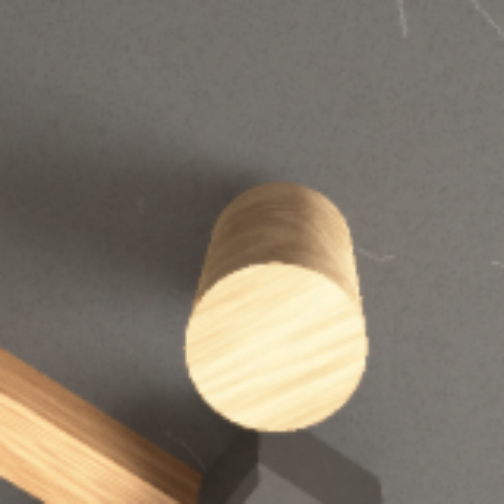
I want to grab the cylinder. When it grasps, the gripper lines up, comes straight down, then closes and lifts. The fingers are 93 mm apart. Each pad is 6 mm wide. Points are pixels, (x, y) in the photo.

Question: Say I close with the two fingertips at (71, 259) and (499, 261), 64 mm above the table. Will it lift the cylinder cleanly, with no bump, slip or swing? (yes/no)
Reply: no
